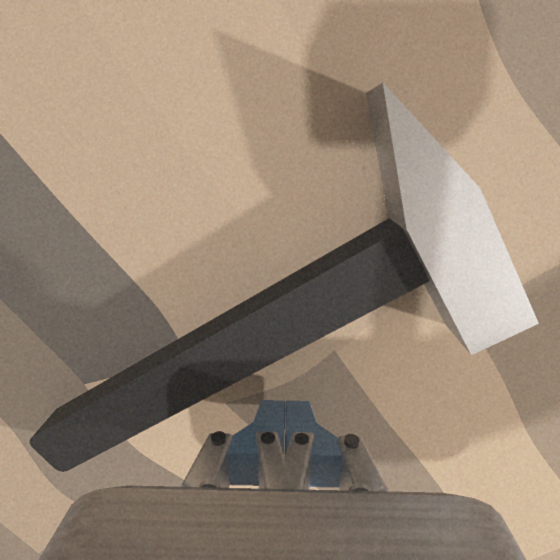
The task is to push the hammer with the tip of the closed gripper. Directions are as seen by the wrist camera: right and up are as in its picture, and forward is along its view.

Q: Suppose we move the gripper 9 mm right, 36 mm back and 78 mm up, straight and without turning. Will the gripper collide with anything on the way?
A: Yes.

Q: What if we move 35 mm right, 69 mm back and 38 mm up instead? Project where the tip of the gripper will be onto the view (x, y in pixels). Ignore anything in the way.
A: [485, 341]

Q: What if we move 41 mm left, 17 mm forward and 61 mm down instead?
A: [183, 549]
